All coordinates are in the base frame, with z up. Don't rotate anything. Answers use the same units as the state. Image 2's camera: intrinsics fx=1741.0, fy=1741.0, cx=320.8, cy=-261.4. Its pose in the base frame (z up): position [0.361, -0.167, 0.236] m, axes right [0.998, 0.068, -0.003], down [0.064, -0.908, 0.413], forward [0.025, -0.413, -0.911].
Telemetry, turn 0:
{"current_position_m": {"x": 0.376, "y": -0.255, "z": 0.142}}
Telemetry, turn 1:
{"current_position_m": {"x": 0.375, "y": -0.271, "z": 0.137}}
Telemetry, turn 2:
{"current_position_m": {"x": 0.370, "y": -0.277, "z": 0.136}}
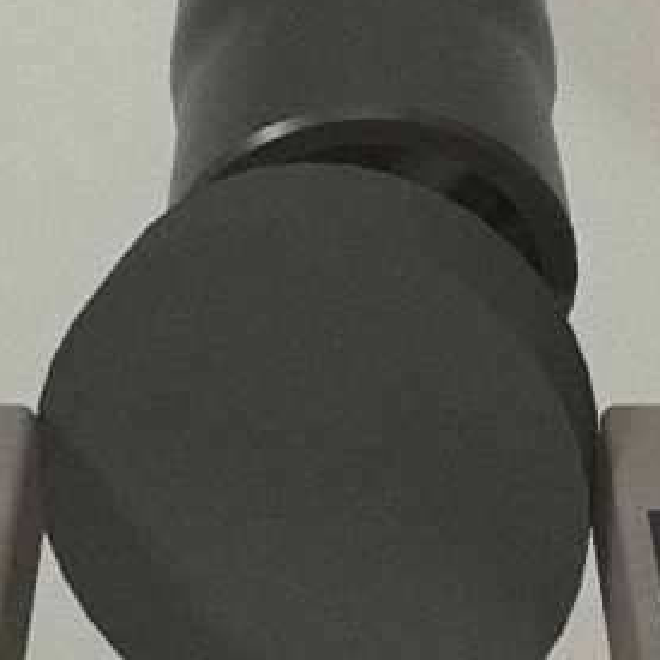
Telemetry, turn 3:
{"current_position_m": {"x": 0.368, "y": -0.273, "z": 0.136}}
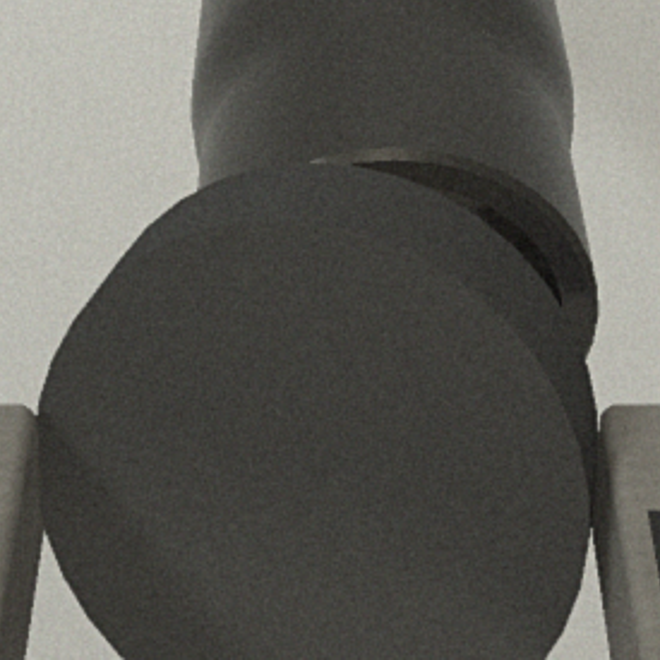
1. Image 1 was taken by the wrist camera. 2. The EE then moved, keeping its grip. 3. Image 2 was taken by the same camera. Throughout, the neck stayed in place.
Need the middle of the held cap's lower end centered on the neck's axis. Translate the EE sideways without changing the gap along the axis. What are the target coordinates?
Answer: {"x": 0.373, "y": -0.276, "z": 0.136}
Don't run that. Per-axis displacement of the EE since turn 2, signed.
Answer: {"x": -0.002, "y": 0.004, "z": 0.000}
